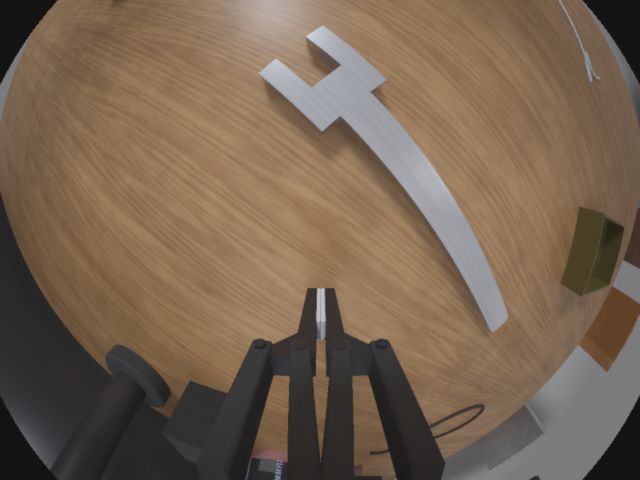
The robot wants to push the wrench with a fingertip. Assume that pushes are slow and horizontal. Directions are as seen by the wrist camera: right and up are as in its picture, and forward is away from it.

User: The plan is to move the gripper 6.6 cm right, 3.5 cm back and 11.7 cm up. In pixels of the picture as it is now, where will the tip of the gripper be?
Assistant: (443, 83)

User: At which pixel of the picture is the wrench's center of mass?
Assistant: (430, 198)

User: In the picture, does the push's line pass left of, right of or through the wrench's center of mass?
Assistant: Left of it

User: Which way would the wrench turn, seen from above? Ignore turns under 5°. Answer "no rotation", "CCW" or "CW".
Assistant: CW

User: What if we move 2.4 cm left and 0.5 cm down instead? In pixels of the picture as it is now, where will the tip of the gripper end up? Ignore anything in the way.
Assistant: (278, 305)

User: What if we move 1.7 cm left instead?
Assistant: (291, 296)

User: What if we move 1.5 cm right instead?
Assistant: (348, 296)
